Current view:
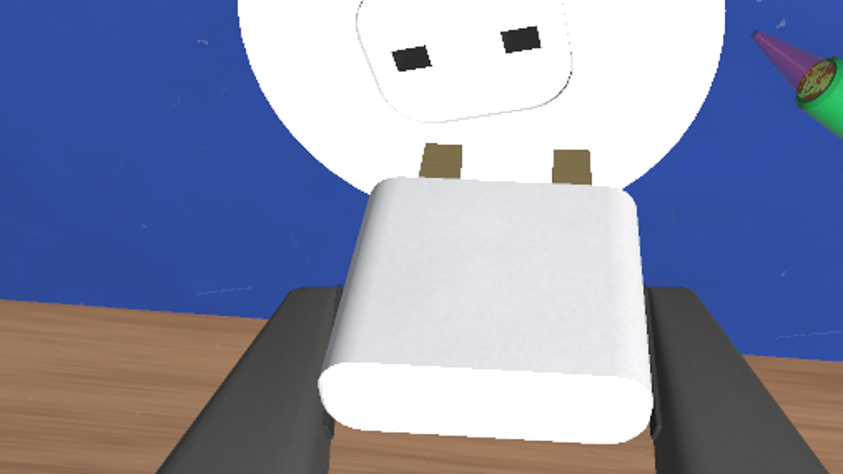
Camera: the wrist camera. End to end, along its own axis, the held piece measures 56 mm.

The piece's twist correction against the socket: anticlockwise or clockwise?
The twist correction is anticlockwise.

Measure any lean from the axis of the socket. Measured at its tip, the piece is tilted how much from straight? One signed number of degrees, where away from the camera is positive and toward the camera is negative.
+6°

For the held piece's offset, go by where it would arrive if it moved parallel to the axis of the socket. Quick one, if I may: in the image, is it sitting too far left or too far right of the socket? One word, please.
right
